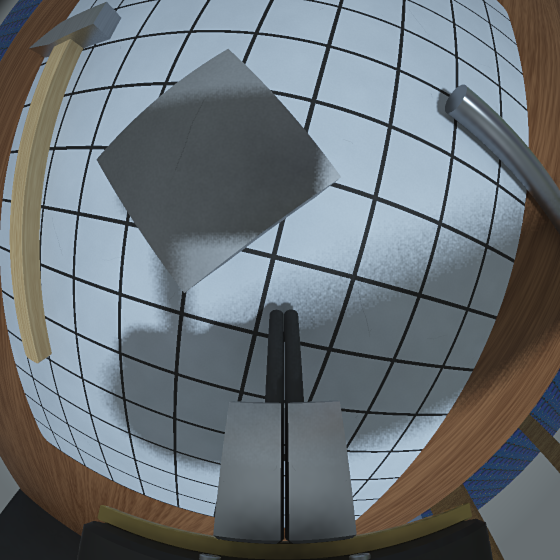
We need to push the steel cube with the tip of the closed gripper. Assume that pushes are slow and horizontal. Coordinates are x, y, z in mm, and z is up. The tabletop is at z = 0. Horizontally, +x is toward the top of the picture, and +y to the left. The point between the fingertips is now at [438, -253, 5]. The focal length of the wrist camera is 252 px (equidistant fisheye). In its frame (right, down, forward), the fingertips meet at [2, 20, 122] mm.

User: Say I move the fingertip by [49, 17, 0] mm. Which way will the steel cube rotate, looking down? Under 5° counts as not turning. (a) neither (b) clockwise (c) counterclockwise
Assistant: a

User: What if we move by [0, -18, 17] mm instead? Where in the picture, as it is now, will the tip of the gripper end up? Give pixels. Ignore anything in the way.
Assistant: [325, 334]

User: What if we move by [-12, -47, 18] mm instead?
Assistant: [384, 356]
